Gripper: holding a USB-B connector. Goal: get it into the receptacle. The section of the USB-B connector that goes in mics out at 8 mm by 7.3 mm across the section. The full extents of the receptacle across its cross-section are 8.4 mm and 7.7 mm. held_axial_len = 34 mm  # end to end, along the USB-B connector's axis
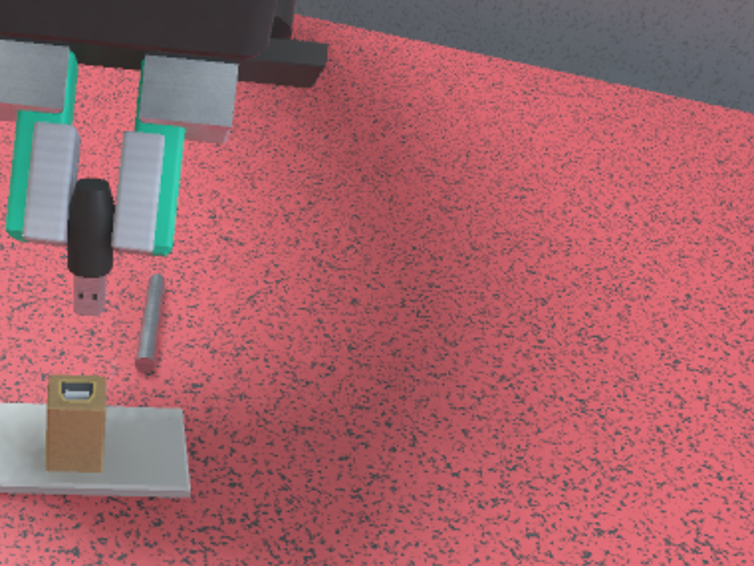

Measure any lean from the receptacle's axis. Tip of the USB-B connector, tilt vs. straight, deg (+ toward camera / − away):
5.4°
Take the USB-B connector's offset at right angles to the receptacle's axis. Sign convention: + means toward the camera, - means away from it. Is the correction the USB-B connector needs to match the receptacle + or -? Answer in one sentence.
The correction is +.
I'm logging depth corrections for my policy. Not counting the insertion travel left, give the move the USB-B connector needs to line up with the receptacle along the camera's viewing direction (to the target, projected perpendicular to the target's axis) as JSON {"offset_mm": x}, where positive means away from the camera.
{"offset_mm": -6}
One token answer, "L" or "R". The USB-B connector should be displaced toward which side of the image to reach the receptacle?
L
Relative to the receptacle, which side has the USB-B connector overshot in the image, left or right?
Right
